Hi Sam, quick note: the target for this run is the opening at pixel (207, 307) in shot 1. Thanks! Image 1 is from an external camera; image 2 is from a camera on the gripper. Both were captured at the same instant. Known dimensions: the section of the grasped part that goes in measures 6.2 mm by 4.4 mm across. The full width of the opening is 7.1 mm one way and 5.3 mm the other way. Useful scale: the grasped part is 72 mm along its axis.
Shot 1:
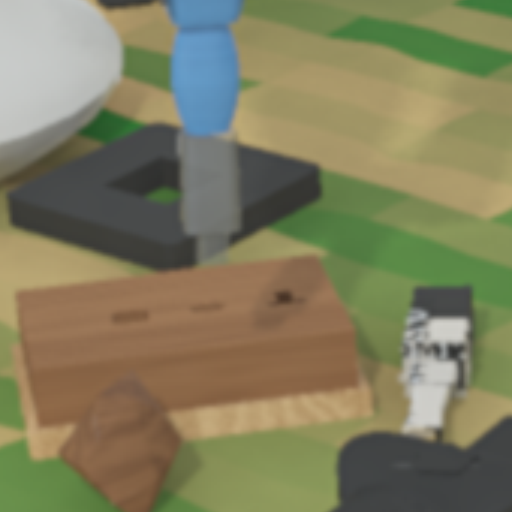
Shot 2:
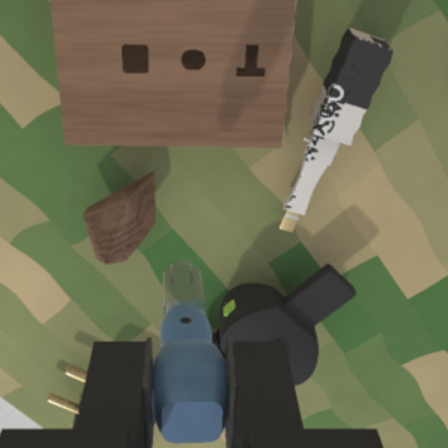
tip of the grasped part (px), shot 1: (213, 262)
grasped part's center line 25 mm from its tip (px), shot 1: (208, 138)
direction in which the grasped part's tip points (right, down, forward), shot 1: [0.03, 0.93, 0.36]
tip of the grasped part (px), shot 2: (181, 266)
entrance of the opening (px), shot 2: (193, 59)
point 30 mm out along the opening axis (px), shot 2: (193, 81)
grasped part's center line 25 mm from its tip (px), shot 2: (184, 308)
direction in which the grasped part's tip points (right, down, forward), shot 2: [-0.04, -0.59, 0.81]
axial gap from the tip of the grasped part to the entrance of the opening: 27.4 mm
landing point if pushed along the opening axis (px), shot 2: (182, 229)
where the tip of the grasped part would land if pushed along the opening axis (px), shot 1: (225, 392)
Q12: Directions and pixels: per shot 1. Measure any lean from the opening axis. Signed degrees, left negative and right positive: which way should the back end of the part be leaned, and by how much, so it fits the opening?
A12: -2.8°
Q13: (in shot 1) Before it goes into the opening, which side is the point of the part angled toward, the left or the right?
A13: It's angled toward the left.
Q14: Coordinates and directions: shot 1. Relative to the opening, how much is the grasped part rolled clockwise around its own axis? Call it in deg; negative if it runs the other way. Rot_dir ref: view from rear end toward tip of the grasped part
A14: -0.7
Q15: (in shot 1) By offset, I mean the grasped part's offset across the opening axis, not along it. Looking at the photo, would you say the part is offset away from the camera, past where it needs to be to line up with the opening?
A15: No
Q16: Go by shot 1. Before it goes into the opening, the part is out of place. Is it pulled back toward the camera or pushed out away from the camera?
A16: Pulled back
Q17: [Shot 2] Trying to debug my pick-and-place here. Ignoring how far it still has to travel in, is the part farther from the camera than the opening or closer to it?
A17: Farther
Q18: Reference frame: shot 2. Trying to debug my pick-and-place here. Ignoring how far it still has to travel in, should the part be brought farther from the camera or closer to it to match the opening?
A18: Closer
